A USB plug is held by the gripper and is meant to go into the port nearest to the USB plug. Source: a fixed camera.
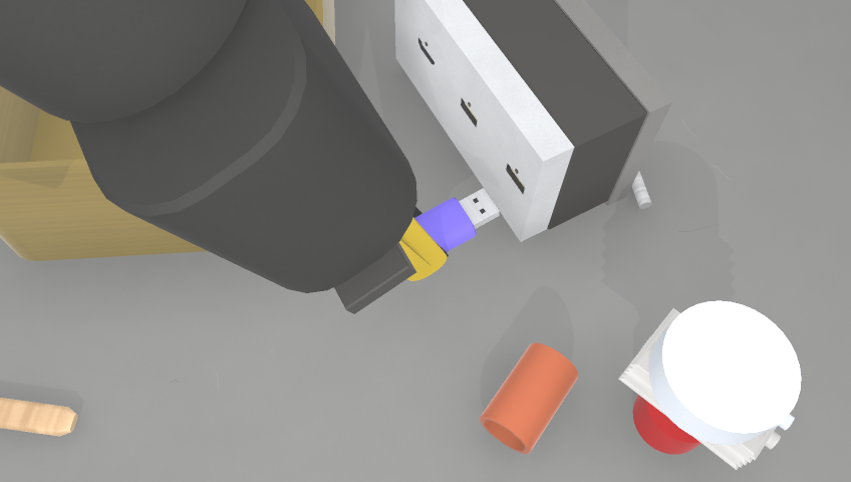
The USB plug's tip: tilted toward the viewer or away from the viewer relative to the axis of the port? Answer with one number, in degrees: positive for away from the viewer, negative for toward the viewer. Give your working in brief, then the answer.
If it were straight, the USB plug would be seen about 70° from end-on
It's seen about 78° from end-on
Its rear end leans 78 - 70 = 8° away from the viewer, so its tip points toward the viewer
=> -8

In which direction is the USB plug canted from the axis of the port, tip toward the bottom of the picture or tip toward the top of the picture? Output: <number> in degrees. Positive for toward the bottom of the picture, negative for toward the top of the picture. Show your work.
Tip at [491, 201]
20 mm back along its center line: [447, 225]
If it were straight, that would be at [447, 222]
The difference has a component of 3.0 px toward the bottom of the picture
At about 2.58 px/mm, that's 3.0 / 2.58 = 1.2 mm
Its rear end leans asin(1.2 / 20) = 3° that way, so its tip points toward the top of the picture
=> -3

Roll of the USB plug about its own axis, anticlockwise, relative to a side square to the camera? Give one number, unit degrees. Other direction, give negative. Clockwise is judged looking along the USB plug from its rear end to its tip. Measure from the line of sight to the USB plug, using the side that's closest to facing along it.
24

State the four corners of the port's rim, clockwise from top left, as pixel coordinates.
[507, 162], [524, 187], [523, 194], [506, 170]

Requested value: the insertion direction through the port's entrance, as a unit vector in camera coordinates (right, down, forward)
[0.88, -0.42, 0.24]

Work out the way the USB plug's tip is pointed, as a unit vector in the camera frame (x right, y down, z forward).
[0.87, -0.48, 0.11]

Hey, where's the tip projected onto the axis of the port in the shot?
[490, 190]

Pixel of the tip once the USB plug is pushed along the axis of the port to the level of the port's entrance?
[516, 189]

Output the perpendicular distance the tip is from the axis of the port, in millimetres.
5.5 mm
